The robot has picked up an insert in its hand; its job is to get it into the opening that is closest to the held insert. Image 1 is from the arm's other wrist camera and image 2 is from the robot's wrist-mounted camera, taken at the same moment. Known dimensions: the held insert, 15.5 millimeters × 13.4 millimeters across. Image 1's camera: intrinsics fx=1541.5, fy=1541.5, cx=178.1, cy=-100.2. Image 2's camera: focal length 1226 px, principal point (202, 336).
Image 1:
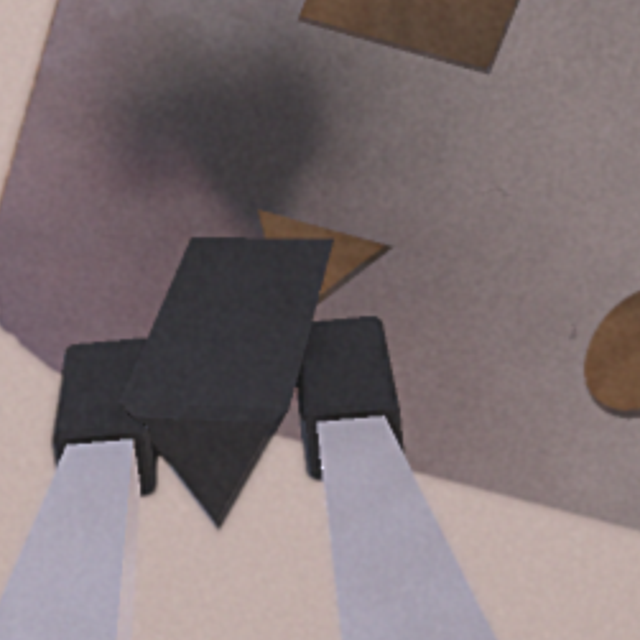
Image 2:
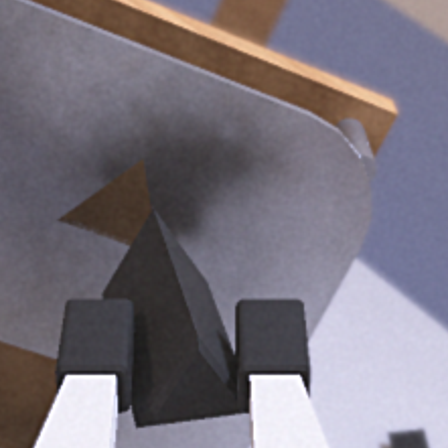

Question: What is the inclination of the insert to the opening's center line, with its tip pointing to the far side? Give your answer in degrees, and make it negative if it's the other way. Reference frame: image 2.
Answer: -3.3
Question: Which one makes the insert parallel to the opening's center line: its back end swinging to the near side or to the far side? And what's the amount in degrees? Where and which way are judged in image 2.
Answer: Near side, 3.3 degrees
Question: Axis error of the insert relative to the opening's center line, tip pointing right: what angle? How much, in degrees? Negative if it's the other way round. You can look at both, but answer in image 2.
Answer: -10.7
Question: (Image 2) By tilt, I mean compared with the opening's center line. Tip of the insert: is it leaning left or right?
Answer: Left.
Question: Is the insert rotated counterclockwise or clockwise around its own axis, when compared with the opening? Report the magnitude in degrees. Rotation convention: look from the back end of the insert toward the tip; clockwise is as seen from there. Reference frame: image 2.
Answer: Counterclockwise, 23.1 degrees
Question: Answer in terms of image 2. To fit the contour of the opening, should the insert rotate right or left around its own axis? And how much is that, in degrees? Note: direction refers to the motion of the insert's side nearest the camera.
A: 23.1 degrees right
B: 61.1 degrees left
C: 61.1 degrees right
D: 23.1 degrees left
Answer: A
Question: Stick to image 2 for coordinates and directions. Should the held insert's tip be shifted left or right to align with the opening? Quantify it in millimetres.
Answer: Left, 5.1 mm
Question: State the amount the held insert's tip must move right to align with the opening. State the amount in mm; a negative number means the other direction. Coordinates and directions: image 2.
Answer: -5.1
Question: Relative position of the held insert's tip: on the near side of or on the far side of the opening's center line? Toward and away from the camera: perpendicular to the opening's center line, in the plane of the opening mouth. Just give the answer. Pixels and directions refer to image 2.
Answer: Far side
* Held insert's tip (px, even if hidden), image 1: (267, 271)
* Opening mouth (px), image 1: (312, 261)
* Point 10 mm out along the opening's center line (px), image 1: (316, 315)
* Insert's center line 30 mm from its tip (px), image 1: (209, 445)
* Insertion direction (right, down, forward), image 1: [0.04, -0.35, 0.94]
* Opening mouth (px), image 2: (119, 212)
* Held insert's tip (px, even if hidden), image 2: (153, 258)
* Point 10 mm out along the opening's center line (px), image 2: (117, 246)
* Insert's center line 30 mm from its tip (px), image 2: (196, 390)
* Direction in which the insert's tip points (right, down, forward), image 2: [-0.21, -0.59, 0.78]
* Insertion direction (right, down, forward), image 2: [-0.03, -0.55, 0.84]
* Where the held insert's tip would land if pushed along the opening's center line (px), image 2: (153, 235)
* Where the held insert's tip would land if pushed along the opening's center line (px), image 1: (266, 235)
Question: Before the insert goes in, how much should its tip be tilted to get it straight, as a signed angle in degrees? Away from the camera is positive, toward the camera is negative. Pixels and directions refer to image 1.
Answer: -3.4°
